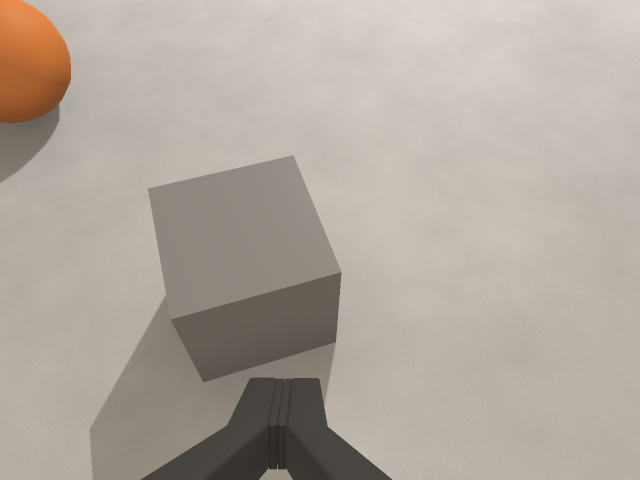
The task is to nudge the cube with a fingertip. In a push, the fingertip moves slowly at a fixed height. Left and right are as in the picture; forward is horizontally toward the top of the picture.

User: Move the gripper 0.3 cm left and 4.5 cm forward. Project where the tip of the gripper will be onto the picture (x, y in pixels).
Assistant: (281, 272)

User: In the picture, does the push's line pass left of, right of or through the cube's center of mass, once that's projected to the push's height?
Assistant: Right of it

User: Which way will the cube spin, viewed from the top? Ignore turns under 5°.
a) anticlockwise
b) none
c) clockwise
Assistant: a

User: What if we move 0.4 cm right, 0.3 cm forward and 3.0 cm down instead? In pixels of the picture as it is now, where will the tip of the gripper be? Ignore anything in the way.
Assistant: (300, 416)

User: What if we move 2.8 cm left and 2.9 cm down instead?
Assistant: (208, 423)
